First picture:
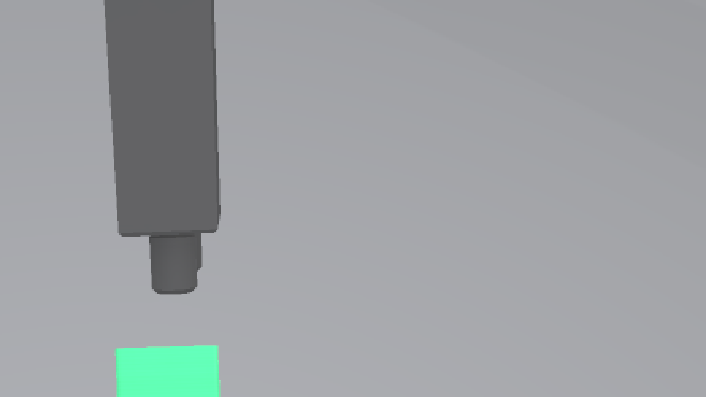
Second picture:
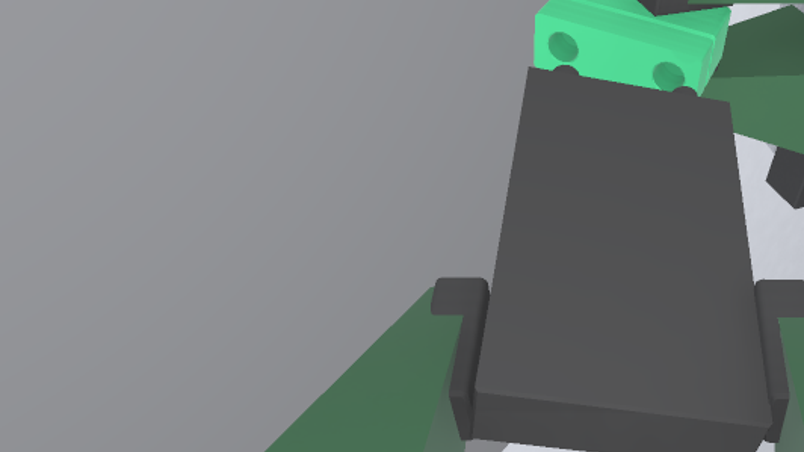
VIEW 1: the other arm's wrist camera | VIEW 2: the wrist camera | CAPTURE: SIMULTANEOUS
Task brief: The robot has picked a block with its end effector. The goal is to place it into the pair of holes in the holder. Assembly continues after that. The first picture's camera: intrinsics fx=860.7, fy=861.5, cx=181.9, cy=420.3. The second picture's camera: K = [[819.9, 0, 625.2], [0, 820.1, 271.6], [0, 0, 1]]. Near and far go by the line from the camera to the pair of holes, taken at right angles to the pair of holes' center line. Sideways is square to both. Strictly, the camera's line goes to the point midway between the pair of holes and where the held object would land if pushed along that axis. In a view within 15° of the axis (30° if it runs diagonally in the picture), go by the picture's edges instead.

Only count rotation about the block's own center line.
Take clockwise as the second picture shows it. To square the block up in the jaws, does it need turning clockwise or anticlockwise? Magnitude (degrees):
11 deg anticlockwise
